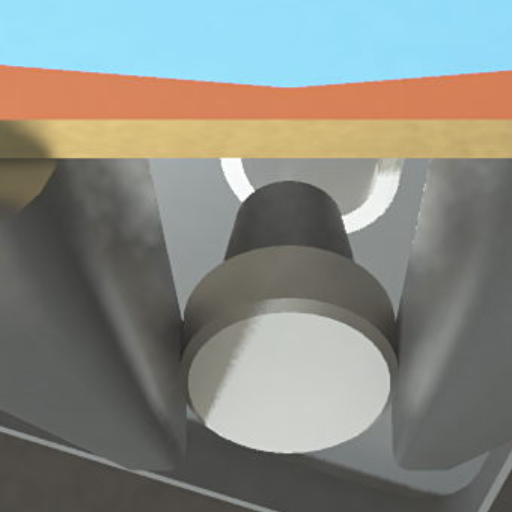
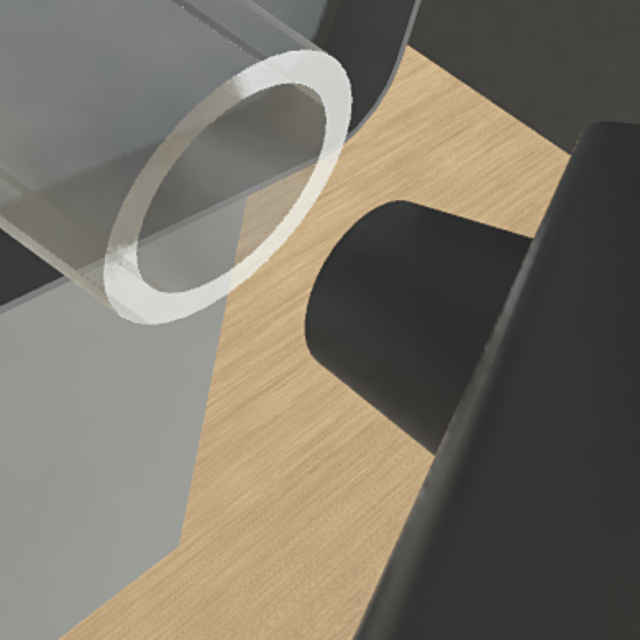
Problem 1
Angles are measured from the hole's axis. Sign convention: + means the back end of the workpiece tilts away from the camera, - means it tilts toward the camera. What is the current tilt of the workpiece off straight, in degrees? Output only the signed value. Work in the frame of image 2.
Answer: -10
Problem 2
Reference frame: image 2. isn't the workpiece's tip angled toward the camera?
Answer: no
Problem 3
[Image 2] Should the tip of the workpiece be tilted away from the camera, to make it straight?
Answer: No
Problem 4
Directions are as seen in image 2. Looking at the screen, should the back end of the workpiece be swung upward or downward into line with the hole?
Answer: downward
